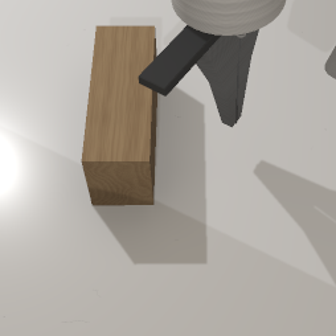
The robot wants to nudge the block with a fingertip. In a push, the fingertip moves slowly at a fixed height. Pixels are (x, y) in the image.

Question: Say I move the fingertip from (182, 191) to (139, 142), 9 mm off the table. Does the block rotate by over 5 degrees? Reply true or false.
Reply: true
